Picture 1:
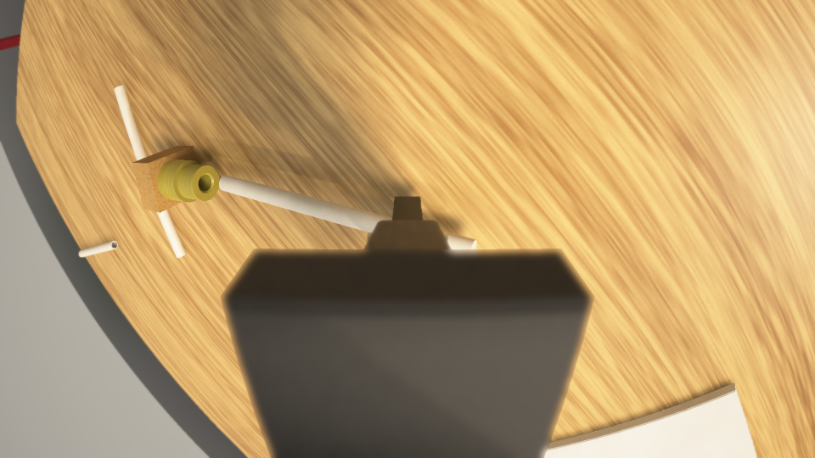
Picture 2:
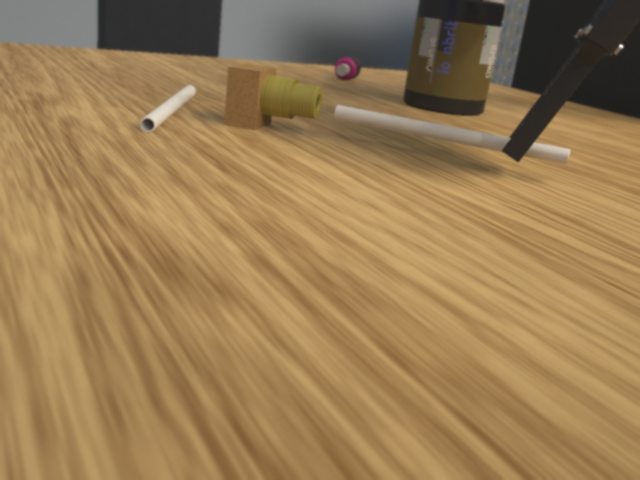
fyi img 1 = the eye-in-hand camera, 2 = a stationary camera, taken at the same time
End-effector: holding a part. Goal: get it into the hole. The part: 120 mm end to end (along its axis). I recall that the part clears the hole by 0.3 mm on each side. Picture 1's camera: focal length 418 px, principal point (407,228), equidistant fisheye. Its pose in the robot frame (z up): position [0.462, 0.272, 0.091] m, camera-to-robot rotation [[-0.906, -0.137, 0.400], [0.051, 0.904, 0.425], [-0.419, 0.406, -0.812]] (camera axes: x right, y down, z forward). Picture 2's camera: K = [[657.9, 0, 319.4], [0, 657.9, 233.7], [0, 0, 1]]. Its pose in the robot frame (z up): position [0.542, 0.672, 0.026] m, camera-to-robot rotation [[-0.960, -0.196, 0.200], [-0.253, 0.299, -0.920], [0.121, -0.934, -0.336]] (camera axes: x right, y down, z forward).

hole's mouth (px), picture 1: (206,183)
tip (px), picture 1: (224,182)
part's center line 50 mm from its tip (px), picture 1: (307,205)
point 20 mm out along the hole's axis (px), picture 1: (232,186)
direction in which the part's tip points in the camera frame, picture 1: [-0.91, -0.24, 0.34]
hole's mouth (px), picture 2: (318,103)
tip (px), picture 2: (337,112)
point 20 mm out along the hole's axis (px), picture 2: (354,109)
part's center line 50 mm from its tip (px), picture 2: (427,129)
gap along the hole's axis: 11 mm
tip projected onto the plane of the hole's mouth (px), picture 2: (317,108)
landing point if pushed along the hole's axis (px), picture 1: (210,181)
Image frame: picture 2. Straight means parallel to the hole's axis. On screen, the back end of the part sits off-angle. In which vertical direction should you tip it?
Up
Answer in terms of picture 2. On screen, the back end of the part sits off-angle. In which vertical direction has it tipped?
Down
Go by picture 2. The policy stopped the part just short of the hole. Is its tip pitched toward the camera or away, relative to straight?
Its tip is pitched away from the camera.
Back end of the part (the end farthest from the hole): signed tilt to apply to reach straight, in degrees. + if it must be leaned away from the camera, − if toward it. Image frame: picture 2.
7°
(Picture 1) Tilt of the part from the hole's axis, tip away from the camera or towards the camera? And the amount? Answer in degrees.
towards, 3°
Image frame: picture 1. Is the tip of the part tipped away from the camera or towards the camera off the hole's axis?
towards
